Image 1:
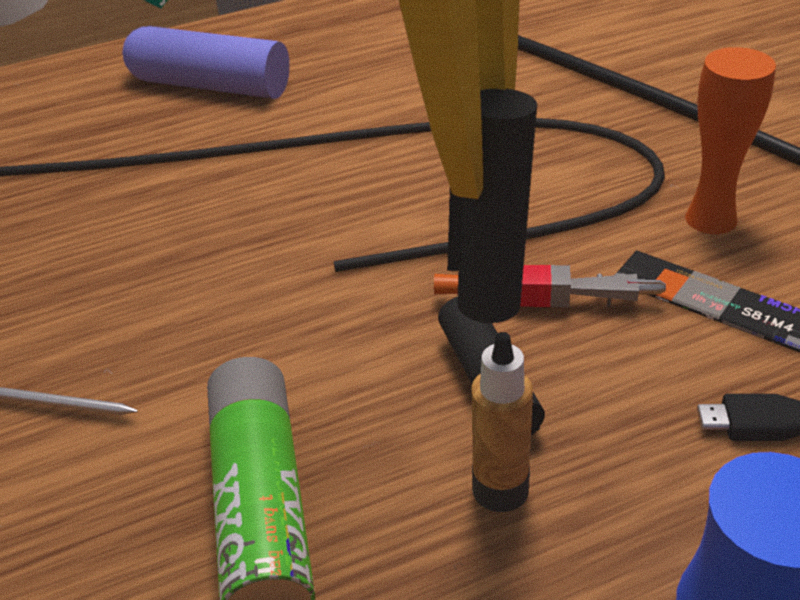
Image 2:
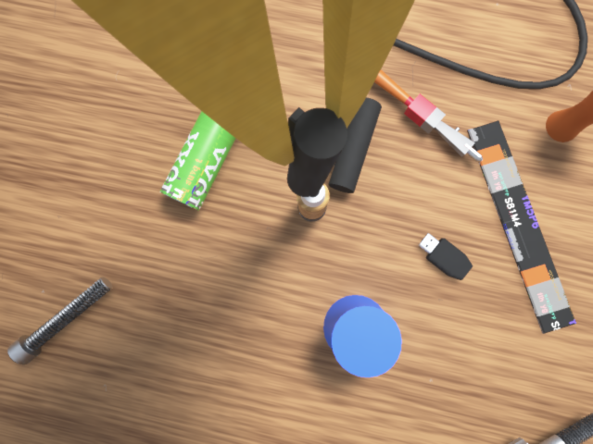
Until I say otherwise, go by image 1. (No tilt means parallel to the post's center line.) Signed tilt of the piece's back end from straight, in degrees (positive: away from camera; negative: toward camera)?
+5°
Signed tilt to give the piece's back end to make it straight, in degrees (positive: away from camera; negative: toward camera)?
-5°
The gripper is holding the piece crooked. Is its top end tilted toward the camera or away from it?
away
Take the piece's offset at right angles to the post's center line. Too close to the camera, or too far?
Too close.
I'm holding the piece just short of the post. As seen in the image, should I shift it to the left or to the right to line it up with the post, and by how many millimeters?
To the right, 3.2 mm
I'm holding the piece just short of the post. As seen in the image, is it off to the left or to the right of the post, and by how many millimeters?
To the left, 3.2 mm
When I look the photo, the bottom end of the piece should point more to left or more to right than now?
right
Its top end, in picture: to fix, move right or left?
left
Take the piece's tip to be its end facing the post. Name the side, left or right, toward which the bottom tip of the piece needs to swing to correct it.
right
